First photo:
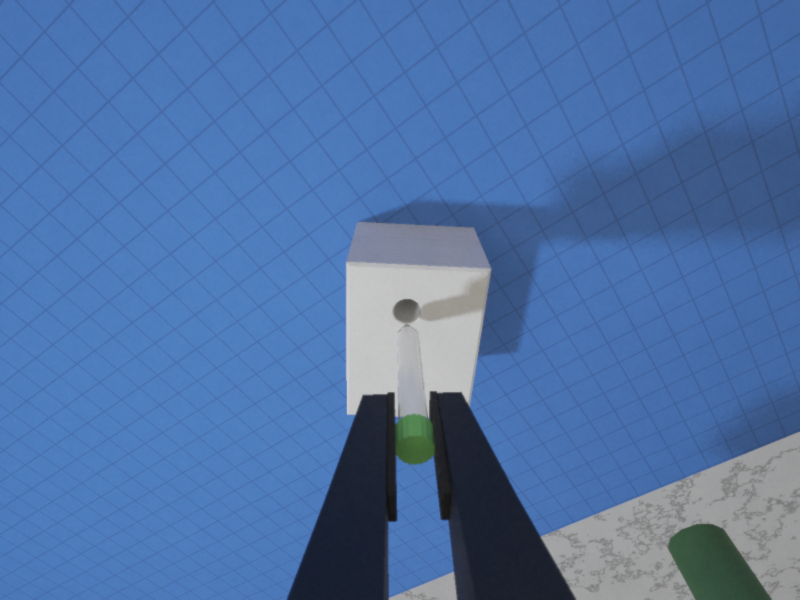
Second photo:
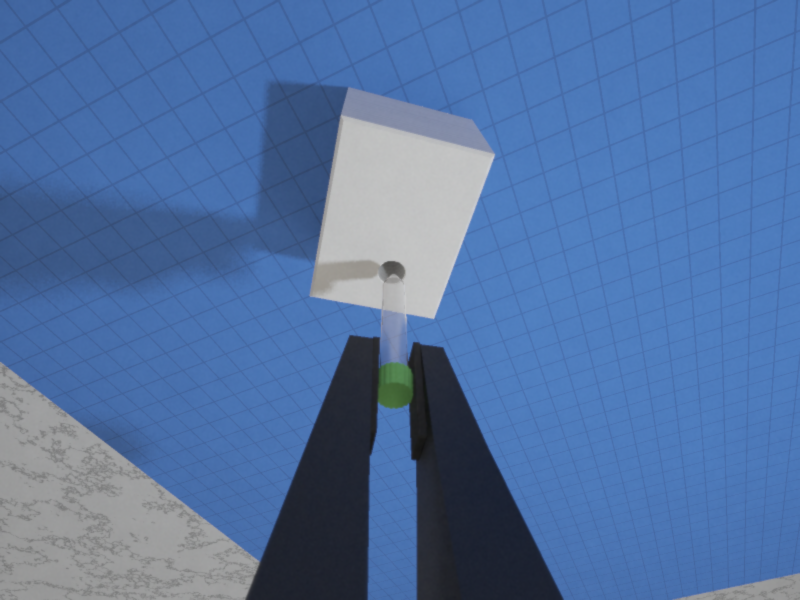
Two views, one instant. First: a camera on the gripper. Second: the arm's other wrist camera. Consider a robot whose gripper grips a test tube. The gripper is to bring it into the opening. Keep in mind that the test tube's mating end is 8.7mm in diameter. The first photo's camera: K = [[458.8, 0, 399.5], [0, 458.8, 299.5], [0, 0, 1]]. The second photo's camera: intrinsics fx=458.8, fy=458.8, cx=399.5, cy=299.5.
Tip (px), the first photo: (406, 326)
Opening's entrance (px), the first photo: (407, 311)
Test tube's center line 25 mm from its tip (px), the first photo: (409, 363)
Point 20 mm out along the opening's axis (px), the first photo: (407, 338)
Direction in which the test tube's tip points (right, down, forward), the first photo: [-0.02, -0.47, 0.88]
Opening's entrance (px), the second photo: (391, 272)
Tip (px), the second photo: (393, 276)
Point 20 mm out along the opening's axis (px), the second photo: (392, 300)
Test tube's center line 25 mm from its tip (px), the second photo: (393, 313)
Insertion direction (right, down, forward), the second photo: [-0.04, -0.57, 0.82]
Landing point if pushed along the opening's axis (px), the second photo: (393, 267)
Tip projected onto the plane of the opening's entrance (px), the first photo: (406, 317)

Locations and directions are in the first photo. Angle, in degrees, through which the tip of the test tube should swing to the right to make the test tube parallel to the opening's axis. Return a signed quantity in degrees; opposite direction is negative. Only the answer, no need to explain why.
+1

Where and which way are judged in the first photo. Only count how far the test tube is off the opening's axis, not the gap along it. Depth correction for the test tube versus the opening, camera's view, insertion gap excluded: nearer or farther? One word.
nearer

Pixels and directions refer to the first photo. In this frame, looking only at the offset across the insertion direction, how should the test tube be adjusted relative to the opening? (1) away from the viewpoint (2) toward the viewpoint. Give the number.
2

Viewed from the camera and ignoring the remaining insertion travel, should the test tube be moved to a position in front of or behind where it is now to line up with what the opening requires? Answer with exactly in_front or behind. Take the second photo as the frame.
behind

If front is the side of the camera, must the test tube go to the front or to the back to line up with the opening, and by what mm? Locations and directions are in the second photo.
To the back, 3 mm.
